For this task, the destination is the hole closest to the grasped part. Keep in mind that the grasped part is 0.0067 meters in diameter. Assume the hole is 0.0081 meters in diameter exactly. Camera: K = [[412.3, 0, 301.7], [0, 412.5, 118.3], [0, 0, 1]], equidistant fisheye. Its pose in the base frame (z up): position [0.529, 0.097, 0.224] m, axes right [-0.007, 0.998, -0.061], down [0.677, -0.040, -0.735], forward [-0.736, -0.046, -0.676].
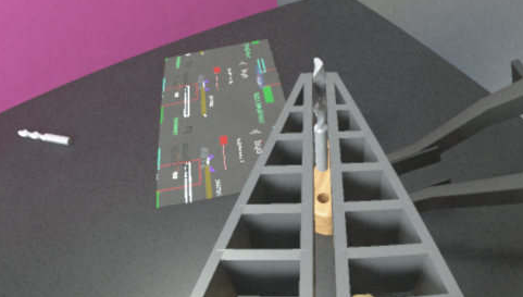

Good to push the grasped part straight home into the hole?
Yes. It's lined up and straight, so guide it straight in.

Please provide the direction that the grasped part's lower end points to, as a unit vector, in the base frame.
[0.00, 0.00, -1.00]

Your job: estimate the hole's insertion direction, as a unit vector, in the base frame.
[0.00, 0.00, -1.00]

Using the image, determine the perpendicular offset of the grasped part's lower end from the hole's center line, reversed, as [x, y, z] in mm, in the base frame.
[0.4, -0.1, 0.0]

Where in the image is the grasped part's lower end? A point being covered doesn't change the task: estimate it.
[322, 168]

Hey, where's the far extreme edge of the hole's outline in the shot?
[323, 192]

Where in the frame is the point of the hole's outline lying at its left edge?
[316, 198]

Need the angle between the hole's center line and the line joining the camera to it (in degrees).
36°

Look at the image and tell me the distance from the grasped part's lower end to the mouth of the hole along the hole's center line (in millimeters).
28 mm

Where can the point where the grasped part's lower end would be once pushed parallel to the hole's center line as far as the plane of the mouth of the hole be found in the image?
[323, 197]
